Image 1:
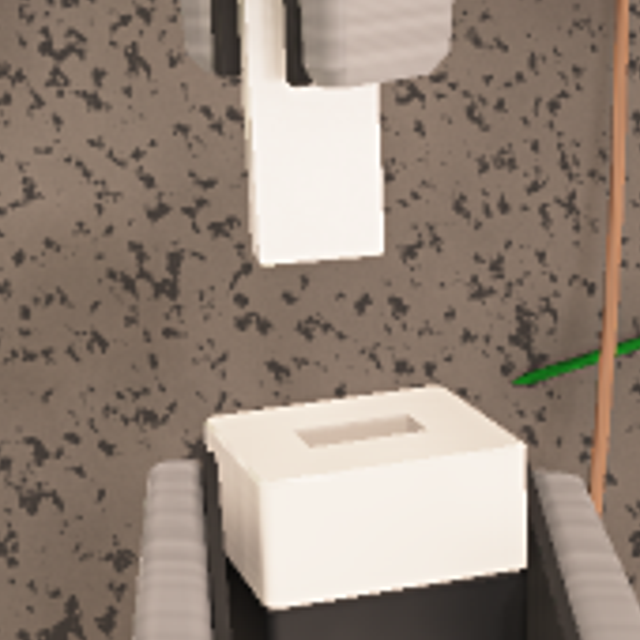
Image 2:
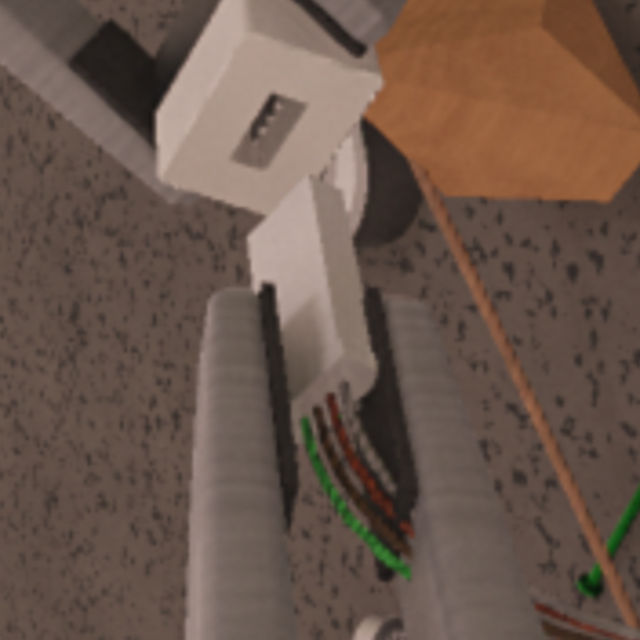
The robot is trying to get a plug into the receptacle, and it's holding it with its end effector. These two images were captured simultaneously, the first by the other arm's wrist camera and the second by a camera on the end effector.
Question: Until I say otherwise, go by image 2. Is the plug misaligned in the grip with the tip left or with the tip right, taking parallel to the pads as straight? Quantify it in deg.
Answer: 0 deg

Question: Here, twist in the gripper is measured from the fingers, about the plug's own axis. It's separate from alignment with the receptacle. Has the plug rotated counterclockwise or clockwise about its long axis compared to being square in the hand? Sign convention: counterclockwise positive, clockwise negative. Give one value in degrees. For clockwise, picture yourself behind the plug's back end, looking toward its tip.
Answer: -29

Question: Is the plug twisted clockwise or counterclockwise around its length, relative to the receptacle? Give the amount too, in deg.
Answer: Clockwise, 10 deg

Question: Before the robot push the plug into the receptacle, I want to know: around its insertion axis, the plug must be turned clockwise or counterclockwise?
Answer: Counterclockwise

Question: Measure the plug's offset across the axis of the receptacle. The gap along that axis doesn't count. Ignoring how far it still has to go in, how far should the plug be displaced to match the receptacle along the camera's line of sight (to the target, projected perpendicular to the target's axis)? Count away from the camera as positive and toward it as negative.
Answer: +2.9 mm

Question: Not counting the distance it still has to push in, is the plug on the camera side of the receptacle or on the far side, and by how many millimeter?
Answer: On the camera side, 2.9 mm.

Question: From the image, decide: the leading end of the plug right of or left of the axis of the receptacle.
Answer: Right

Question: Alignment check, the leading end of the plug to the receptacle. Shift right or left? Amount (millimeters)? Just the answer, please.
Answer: Left, 1.7 mm

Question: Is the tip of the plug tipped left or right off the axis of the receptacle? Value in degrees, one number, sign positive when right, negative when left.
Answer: 0
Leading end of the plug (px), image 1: [317, 255]
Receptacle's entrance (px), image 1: [358, 430]
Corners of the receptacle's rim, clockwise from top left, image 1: [290, 429], [406, 413], [428, 430], [309, 447]
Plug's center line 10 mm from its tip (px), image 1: [312, 144]
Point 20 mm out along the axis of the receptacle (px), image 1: [351, 217]
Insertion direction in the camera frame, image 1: [0.07, 0.98, 0.20]
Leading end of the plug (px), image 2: [294, 212]
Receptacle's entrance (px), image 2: [268, 132]
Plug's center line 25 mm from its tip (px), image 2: [322, 392]
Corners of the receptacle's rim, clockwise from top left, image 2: [271, 91], [309, 104], [265, 172], [228, 159]
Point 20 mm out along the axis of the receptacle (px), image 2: [284, 252]
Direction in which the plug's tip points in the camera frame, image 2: [0.02, -0.59, 0.81]
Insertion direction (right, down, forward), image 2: [0.02, -0.60, 0.80]
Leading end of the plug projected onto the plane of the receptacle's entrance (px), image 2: [279, 112]
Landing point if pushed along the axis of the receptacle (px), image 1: [325, 435]

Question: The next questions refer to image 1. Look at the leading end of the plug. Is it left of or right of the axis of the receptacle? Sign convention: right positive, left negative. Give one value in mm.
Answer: -3.1
